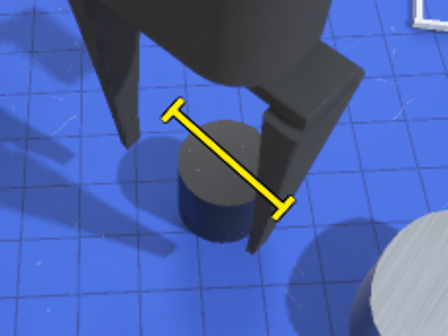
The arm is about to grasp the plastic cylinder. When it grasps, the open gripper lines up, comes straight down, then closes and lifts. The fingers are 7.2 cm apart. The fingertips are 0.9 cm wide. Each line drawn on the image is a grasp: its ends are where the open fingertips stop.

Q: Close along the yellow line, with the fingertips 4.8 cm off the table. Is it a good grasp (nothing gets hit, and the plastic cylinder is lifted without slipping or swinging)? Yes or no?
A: No
